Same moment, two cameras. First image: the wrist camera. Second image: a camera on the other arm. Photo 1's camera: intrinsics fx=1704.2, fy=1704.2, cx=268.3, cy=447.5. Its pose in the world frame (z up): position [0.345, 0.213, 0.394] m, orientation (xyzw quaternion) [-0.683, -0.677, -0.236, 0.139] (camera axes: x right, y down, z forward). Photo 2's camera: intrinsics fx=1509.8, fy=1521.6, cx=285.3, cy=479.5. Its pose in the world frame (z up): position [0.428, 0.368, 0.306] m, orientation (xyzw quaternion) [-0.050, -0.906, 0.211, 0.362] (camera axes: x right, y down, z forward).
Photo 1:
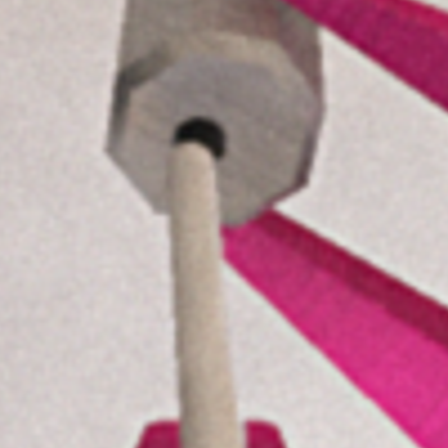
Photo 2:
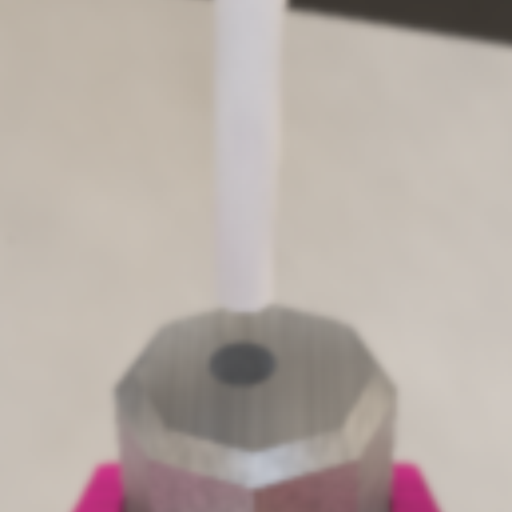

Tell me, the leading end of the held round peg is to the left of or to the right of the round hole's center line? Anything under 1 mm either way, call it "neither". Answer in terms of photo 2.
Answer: neither

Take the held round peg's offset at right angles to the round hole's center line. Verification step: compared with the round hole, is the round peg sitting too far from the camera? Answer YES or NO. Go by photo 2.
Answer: YES

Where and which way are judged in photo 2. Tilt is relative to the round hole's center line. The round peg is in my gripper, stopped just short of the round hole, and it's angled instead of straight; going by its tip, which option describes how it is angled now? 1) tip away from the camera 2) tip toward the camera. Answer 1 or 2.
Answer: 1

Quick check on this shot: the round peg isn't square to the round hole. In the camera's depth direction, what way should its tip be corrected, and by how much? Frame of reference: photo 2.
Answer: Toward the camera, 3.3°
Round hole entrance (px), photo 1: (199, 142)
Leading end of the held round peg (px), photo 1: (189, 164)
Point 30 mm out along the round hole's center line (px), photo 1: (192, 284)
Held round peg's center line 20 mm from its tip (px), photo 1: (196, 260)
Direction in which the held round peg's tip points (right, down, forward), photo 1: [-0.07, -0.62, 0.78]
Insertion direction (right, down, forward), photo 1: [-0.01, -0.62, 0.78]
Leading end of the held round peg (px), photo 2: (244, 293)
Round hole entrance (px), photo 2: (242, 363)
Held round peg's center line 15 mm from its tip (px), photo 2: (246, 151)
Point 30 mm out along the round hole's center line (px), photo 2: (234, 66)
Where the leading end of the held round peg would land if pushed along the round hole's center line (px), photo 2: (245, 354)
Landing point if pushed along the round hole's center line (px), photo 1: (191, 134)

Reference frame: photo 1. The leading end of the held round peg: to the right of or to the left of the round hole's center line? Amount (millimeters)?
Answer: 1 mm left

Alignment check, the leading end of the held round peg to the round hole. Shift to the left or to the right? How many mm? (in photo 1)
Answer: 1 mm right
